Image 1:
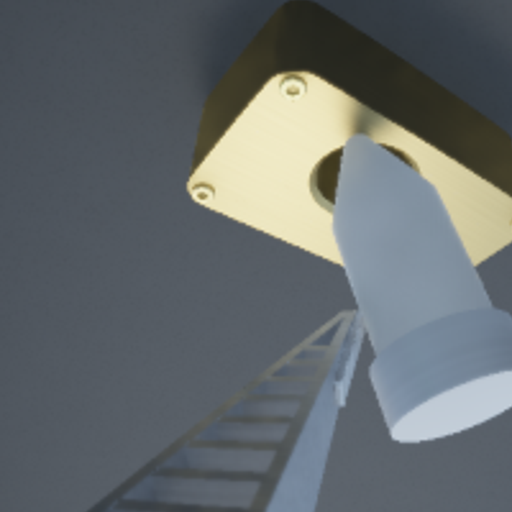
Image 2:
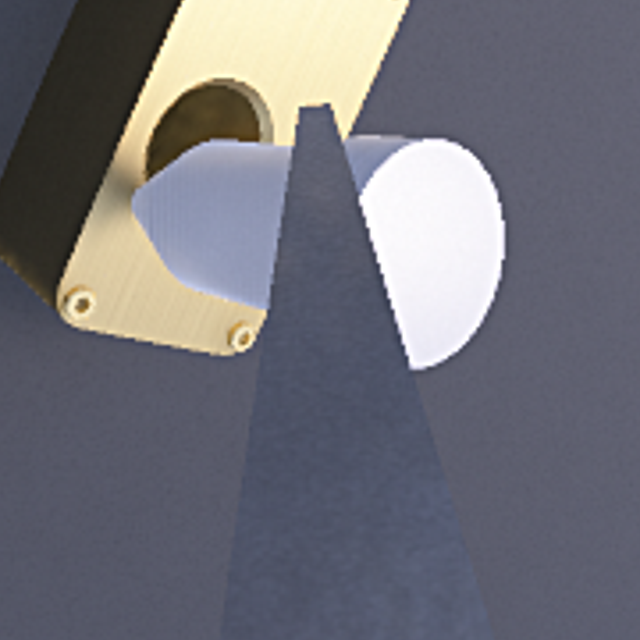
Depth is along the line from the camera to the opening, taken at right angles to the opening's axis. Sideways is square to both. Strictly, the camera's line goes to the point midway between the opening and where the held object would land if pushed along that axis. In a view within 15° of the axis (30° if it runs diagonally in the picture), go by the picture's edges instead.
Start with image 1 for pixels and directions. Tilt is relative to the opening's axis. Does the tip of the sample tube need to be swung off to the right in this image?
Yes.
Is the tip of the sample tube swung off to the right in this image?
No.
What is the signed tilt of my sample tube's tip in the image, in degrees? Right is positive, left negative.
-15°
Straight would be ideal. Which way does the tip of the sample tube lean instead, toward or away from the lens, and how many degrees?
Toward the lens, 5°
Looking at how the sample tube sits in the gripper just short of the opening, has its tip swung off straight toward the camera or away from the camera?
Its tip has swung 5° toward the camera.
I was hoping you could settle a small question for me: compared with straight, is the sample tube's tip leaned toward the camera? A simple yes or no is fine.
Yes
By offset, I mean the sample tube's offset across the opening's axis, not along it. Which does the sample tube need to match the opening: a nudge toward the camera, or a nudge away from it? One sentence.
It needs a nudge away from the camera.
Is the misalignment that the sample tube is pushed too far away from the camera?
No
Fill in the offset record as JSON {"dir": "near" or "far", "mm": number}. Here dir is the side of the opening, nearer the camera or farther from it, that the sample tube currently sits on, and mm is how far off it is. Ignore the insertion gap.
{"dir": "near", "mm": 18}
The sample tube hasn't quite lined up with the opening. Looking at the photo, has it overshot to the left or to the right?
It has overshot to the left.
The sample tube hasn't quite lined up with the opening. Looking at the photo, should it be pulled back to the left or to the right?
It should be pulled back to the right.
